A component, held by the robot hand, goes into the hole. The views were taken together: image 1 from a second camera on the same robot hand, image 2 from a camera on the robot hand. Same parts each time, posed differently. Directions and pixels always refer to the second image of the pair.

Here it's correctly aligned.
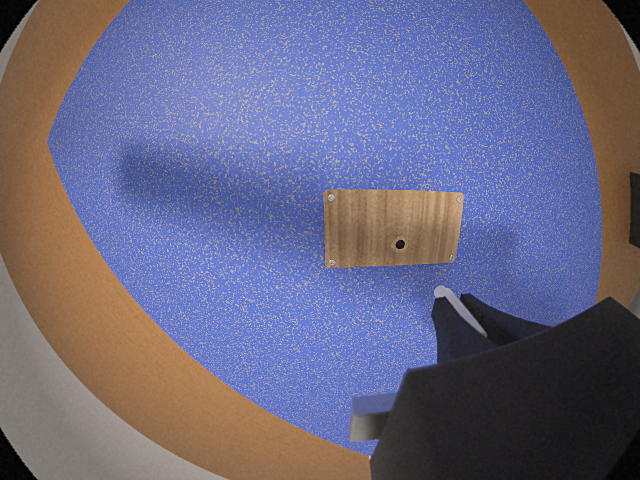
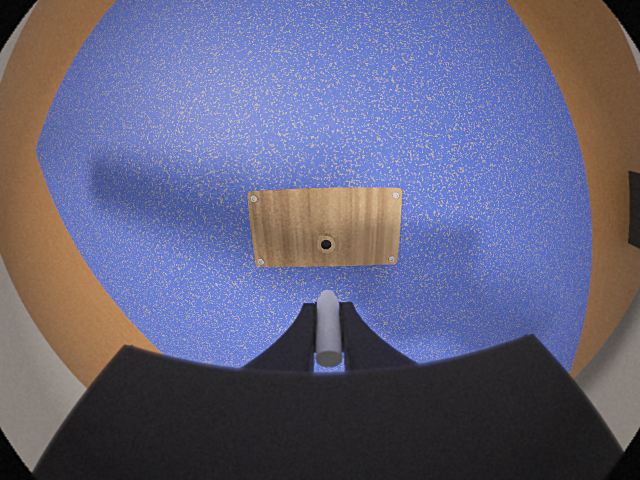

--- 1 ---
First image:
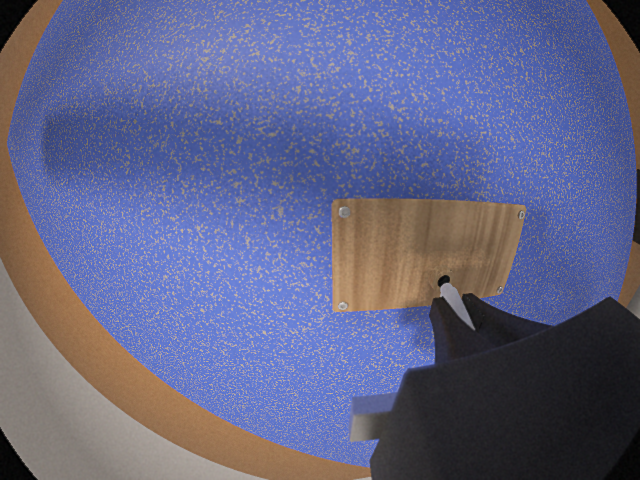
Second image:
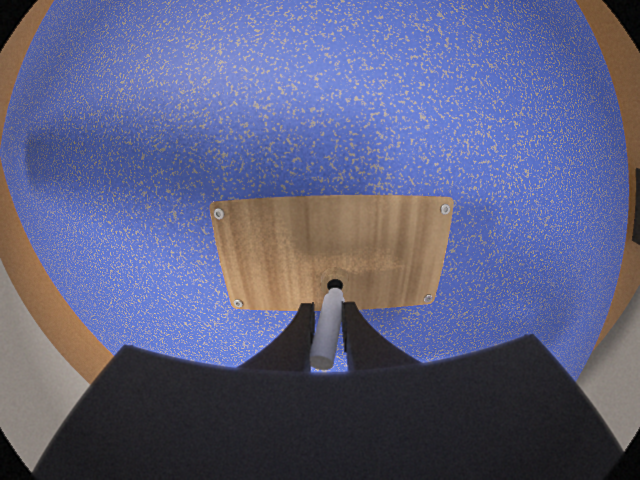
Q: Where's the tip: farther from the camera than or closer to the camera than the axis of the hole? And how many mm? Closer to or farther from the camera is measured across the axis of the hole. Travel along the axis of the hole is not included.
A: Farther, 1.8 mm
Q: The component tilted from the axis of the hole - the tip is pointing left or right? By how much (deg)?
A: Right, 10°
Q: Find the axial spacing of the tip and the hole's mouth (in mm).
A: 3.7 mm

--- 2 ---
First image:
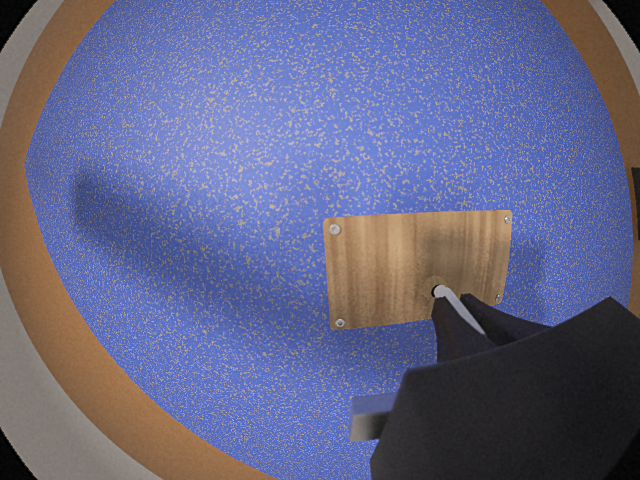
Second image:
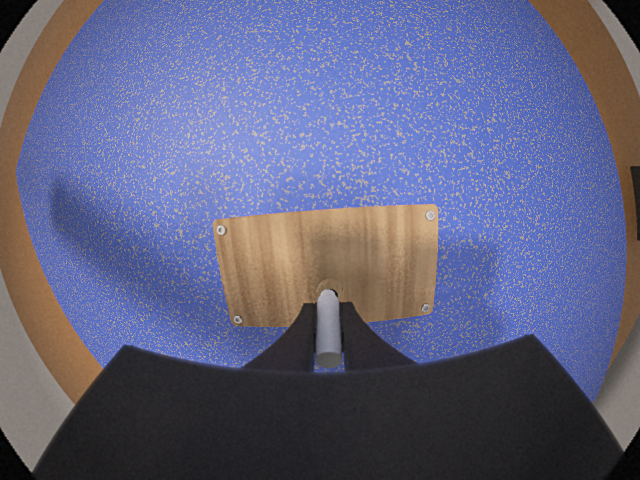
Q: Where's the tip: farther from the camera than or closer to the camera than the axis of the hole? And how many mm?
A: Closer, 2.4 mm
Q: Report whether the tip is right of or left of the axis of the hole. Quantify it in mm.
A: Left, 1.1 mm
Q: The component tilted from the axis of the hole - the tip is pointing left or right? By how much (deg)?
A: 0°
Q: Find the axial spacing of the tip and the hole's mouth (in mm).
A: 4.2 mm

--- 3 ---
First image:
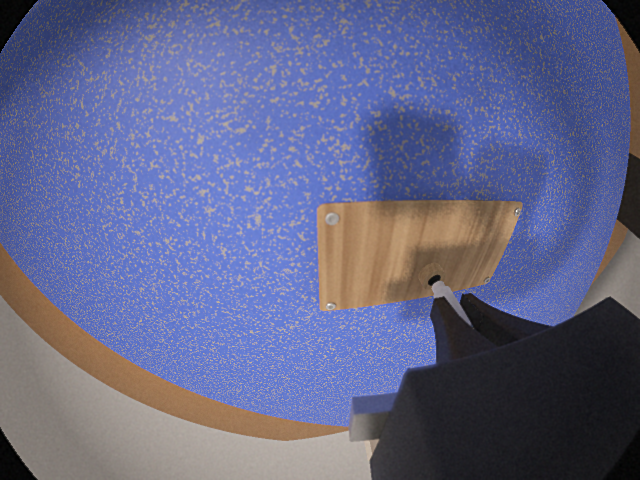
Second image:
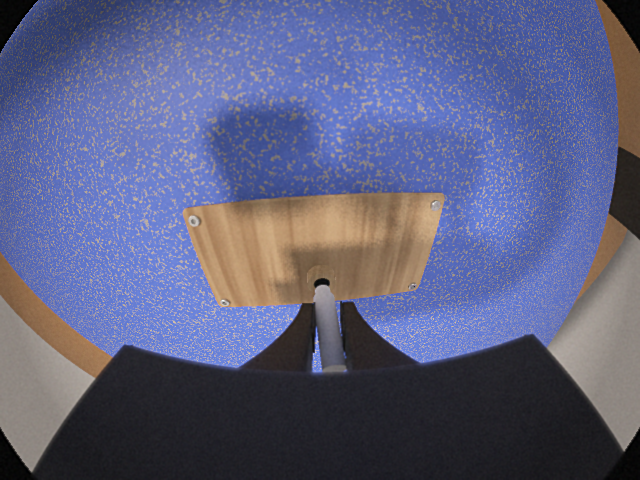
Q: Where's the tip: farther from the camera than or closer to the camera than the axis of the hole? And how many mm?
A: Farther, 0.1 mm
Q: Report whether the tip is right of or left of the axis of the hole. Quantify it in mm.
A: Left, 0.1 mm
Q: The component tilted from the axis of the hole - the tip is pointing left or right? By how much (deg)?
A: 0°
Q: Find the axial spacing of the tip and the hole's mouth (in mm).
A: 3.7 mm

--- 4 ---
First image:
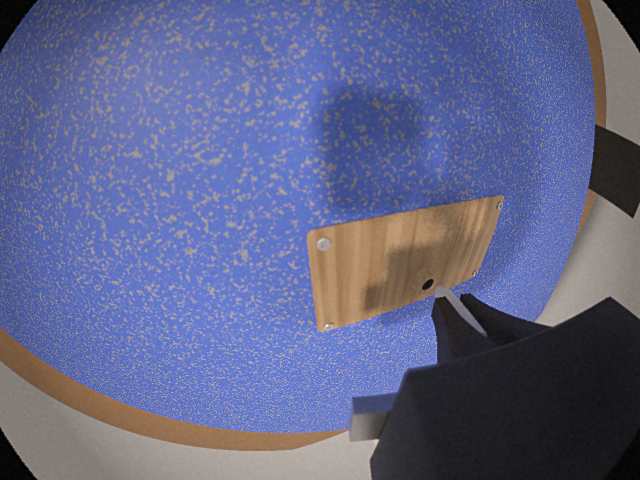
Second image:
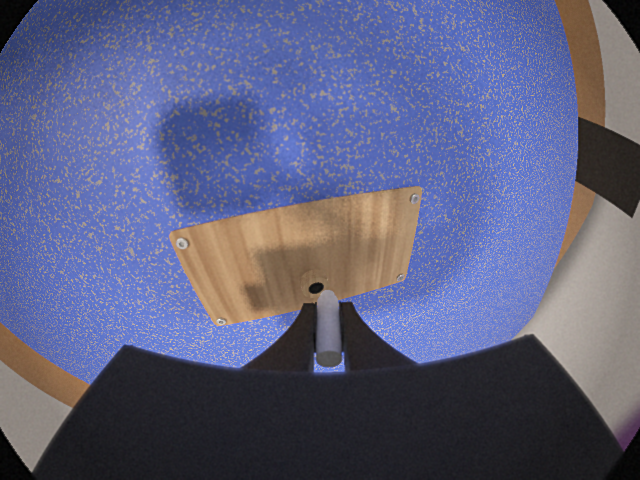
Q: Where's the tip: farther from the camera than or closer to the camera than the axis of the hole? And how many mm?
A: Farther, 1.5 mm
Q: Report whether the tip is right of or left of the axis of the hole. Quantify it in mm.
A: Right, 3.6 mm
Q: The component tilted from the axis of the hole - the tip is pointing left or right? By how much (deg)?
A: Right, 12°
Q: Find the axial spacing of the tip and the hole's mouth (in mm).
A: 5.7 mm
